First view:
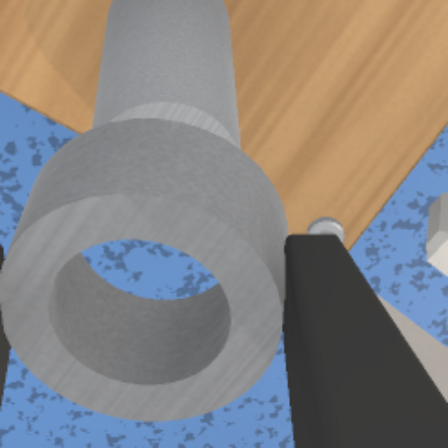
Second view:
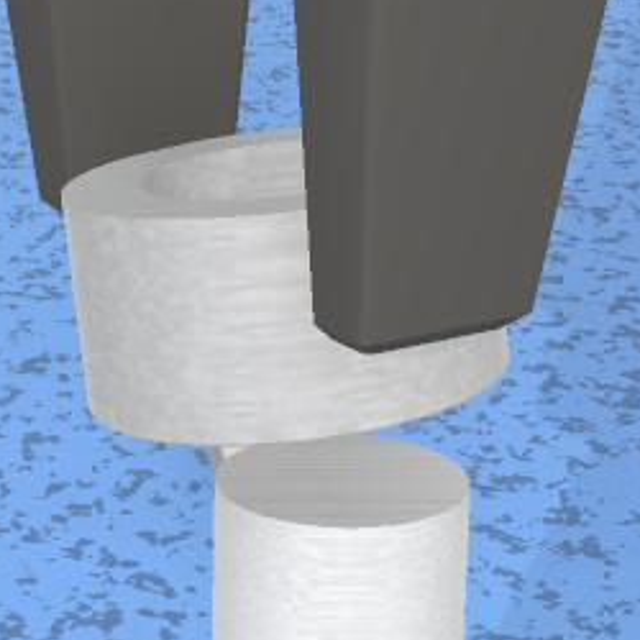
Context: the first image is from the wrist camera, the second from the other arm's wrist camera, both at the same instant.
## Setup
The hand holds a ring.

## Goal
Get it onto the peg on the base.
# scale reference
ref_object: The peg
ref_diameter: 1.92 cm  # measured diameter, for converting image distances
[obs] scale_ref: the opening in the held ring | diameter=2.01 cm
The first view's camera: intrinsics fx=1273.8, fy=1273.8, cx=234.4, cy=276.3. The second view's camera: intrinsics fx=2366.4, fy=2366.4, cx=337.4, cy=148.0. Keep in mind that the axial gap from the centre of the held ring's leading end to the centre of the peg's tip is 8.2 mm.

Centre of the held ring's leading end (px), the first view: (157, 232)
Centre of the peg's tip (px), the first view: (164, 173)
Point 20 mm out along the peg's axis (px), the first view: (163, 257)
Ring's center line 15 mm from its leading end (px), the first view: (140, 309)
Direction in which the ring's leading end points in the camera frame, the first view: [0.08, -0.59, 0.80]
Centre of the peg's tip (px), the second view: (342, 478)
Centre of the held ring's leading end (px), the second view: (299, 379)
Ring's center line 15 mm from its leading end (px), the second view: (276, 181)
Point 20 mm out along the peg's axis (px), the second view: (349, 221)
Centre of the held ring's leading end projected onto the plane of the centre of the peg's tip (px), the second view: (296, 484)
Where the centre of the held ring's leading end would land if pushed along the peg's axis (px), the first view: (158, 199)
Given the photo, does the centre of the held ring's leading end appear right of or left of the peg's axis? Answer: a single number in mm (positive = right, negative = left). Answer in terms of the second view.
-3
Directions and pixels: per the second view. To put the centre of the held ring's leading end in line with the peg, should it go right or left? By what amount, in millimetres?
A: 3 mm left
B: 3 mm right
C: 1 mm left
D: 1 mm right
B
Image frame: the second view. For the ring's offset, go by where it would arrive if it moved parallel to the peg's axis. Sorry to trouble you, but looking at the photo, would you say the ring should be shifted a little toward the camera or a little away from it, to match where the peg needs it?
away
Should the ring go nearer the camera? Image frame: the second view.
No
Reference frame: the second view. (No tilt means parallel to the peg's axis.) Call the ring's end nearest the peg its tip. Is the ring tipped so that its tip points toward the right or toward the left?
Its tip points toward the right.
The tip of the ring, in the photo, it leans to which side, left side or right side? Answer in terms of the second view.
right
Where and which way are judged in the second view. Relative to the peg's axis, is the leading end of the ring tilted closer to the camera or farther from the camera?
Closer
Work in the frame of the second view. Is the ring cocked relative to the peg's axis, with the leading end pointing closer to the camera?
Yes
